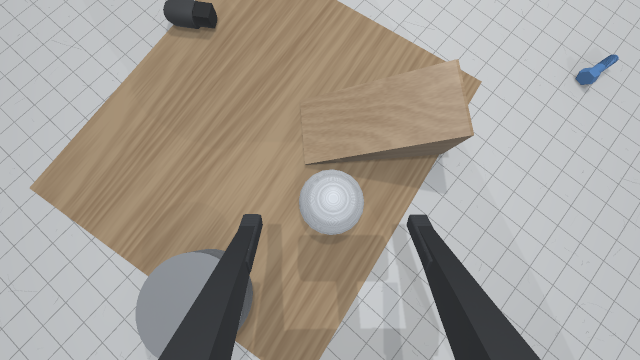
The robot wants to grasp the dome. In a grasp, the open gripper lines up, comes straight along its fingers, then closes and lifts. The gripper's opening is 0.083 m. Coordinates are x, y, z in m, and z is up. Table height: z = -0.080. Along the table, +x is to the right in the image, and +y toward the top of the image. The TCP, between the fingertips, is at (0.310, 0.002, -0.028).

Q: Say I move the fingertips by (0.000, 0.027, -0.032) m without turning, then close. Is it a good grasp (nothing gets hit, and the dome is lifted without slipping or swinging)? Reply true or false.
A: false

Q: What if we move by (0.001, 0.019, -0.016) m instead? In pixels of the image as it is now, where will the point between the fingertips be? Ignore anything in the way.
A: (335, 190)
